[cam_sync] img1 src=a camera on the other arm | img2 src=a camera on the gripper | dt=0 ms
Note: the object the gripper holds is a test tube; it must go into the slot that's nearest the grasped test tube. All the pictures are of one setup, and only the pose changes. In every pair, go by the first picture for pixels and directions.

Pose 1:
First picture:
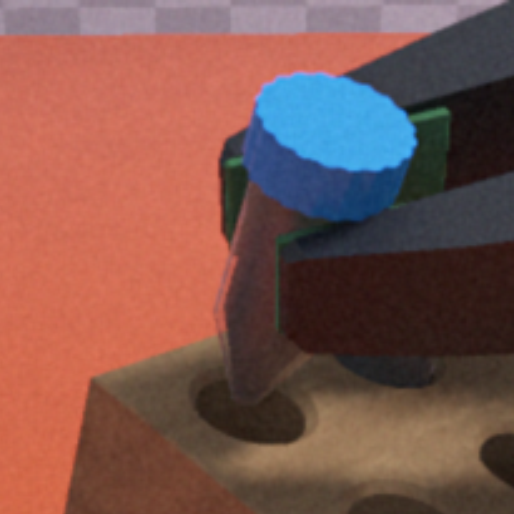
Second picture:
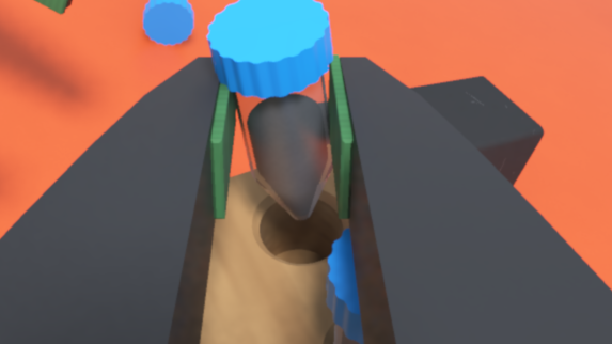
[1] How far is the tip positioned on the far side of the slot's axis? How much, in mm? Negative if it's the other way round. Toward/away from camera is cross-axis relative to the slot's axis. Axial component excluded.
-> -1
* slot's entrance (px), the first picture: (253,404)

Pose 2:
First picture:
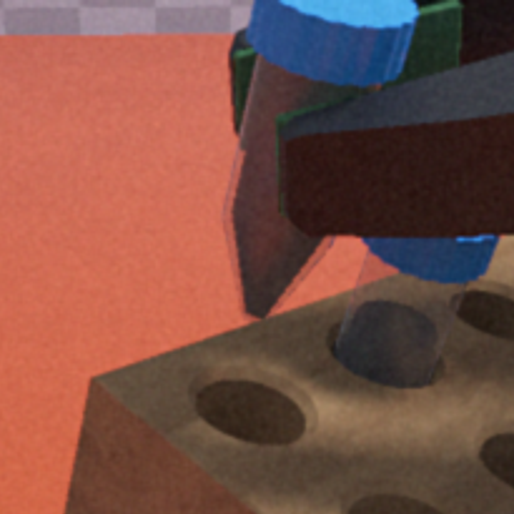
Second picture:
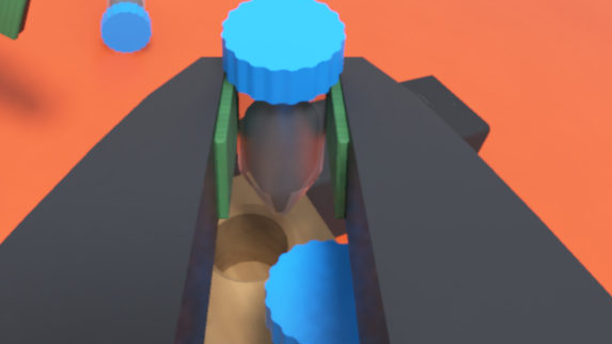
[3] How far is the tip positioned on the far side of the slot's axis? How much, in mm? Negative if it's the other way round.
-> +5
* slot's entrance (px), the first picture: (253,404)

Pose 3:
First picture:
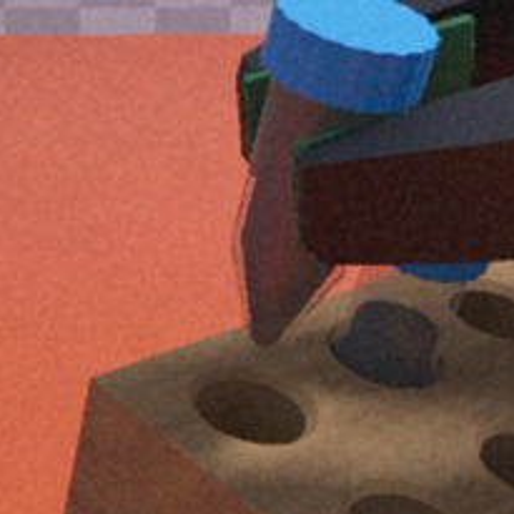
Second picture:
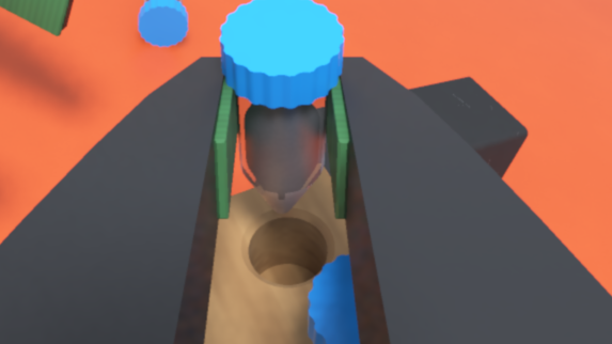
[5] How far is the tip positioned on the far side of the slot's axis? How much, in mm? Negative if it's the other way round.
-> -2
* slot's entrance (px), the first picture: (253,404)

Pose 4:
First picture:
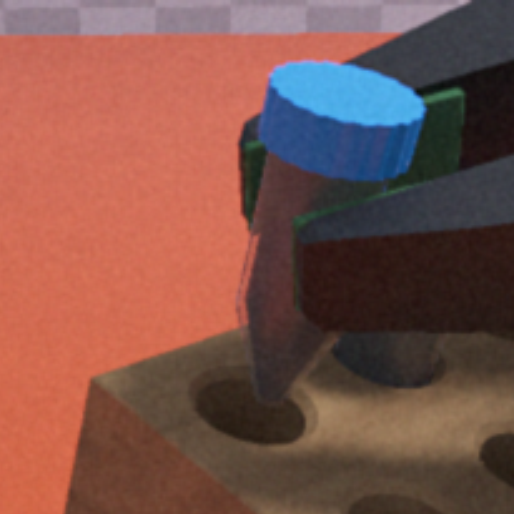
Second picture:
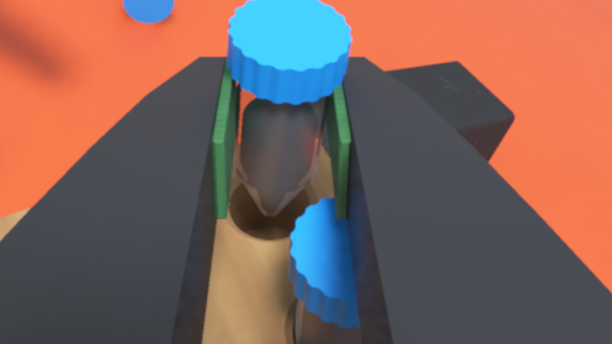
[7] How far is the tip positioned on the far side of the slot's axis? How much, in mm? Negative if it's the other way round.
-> +1
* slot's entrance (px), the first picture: (253,404)

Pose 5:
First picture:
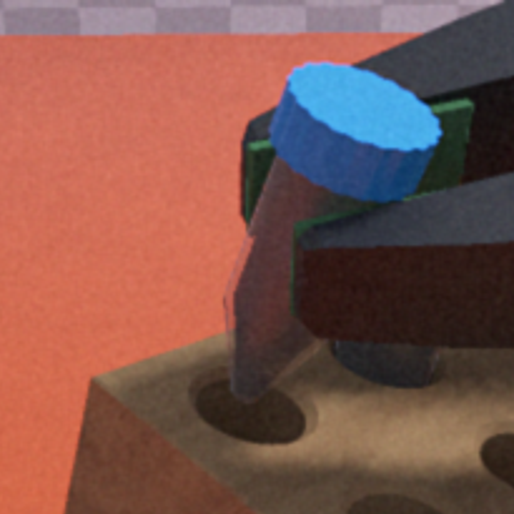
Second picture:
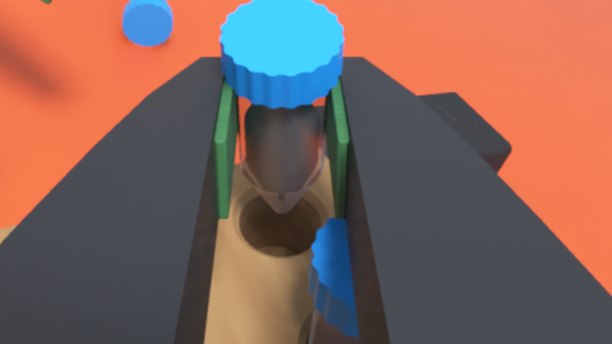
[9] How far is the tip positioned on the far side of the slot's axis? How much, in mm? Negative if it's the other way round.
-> -1
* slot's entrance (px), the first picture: (253,404)

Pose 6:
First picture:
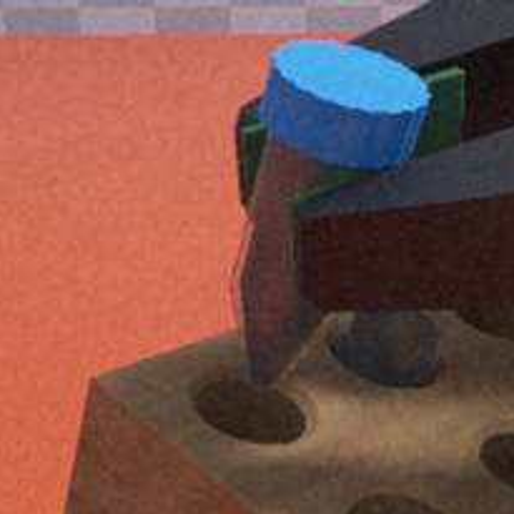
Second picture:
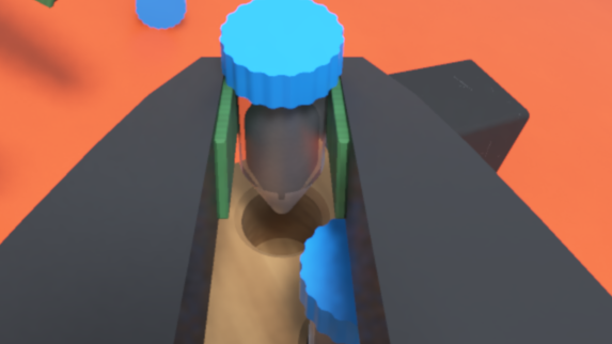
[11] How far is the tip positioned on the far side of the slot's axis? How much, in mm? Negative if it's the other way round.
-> 0
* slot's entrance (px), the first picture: (253,404)
